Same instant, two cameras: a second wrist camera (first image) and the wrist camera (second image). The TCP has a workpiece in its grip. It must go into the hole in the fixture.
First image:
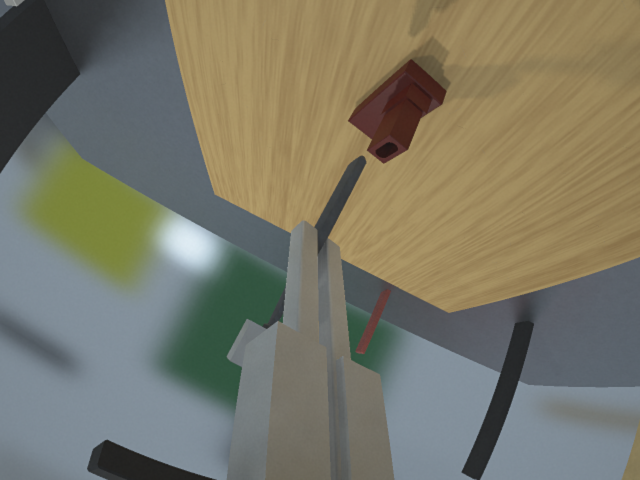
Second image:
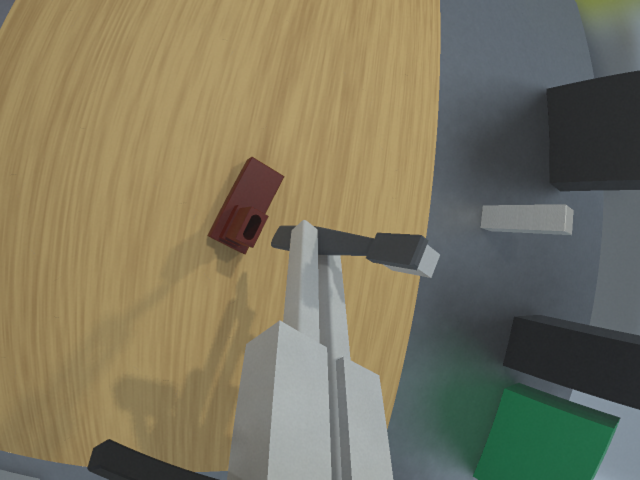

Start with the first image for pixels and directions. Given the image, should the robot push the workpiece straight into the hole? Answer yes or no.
No. Move the workpiece 12.2 mm right and 4.2 mm to the far side. Then guide it straight in.
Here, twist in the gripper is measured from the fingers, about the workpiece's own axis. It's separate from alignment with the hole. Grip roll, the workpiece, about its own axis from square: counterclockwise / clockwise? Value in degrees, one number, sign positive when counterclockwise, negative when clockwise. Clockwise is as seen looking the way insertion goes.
7
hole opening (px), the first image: (386, 150)
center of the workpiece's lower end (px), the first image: (359, 159)
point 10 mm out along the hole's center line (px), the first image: (381, 161)
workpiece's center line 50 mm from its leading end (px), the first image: (322, 229)
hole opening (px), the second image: (252, 227)
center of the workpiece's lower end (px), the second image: (276, 236)
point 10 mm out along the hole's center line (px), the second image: (256, 227)
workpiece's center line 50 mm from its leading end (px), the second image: (309, 240)
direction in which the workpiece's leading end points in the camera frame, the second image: [-0.47, -0.05, 0.88]
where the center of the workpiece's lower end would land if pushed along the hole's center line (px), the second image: (267, 235)
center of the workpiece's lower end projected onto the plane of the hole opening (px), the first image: (370, 137)
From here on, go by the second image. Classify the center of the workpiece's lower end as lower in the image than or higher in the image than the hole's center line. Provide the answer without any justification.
lower
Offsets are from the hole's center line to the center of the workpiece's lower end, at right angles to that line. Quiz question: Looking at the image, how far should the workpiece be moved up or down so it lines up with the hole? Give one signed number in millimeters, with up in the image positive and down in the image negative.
+4.5 mm
